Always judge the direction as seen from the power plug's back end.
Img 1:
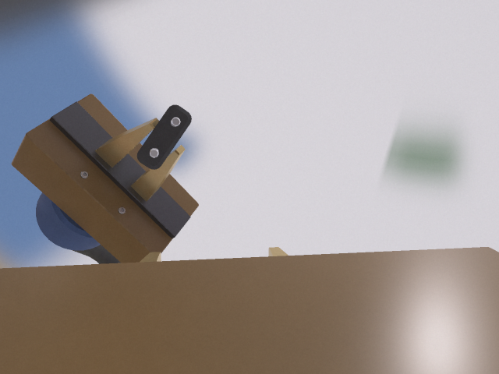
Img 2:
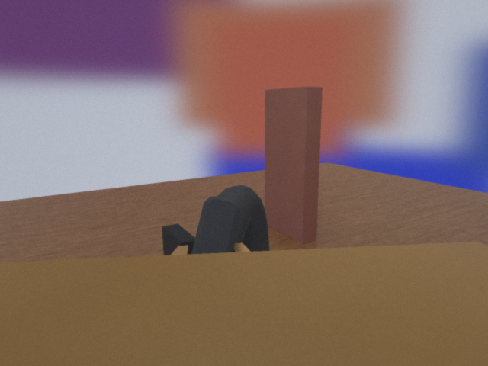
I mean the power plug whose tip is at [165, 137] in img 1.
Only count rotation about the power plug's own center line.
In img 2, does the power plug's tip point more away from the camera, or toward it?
Away
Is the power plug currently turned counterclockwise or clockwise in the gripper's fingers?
Clockwise
